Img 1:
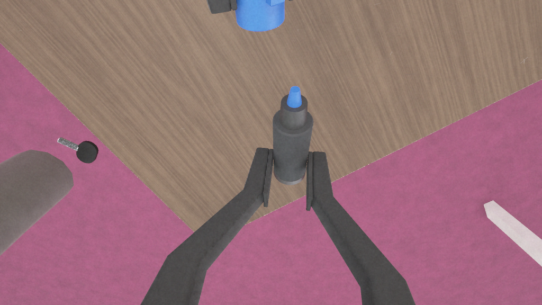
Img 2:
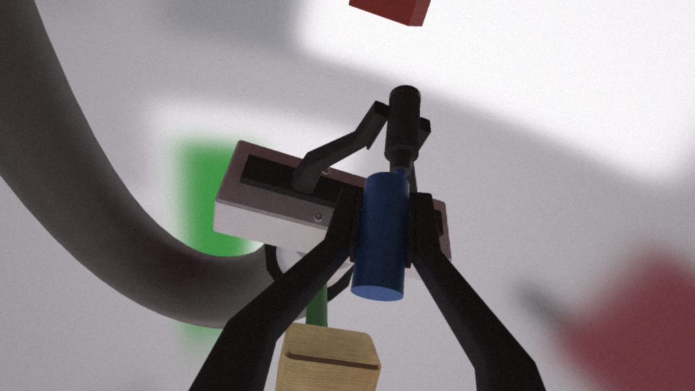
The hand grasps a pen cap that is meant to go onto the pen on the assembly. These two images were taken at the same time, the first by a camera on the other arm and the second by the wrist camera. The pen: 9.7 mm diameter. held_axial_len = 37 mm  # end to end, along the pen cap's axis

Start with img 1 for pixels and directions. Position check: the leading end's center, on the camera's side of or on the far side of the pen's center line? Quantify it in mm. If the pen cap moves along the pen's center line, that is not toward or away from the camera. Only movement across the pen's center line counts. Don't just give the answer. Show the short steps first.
Img 1: leading end at (260, 19), pen at (295, 89)
Img 2: leading end at (387, 183), pen at (399, 183)
Let g be the gap along the axis, d the offset away from img 1's camera, and s the offset to the right in img 1
s ≈ -10.7 mm
In img 1 it looks 20.1 mm out along the axis: 0.76 g + 0.65 d + 0.06 s = 20.1
In img 2 it looks 0.3 mm out along the axis: 0.85 g - 0.49 d + 0.18 s = 0.3
Solving: g = 12.6 mm, d = 17.2 mm
Answer: Far side, 17.2 mm
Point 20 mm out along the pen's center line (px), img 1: (299, 25)
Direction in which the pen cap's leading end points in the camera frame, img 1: [0.04, 0.60, 0.80]
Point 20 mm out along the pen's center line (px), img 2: (396, 229)
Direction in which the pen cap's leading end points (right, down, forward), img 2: [0.14, -0.85, 0.51]
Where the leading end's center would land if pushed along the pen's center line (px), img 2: (389, 153)
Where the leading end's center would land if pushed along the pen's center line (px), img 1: (262, 56)

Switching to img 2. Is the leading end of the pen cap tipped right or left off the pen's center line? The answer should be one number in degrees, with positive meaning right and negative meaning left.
0
